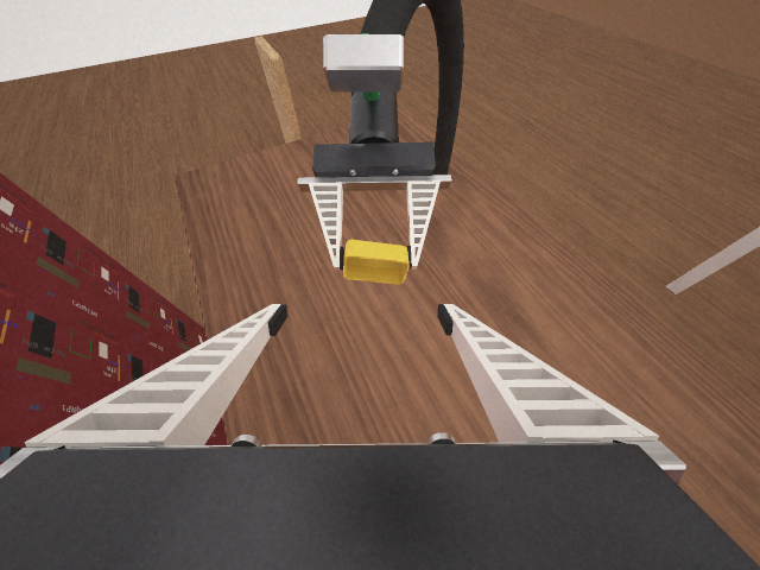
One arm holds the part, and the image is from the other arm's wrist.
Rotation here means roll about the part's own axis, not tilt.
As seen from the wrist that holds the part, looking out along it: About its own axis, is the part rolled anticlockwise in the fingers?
yes
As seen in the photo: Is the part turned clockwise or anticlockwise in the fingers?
clockwise
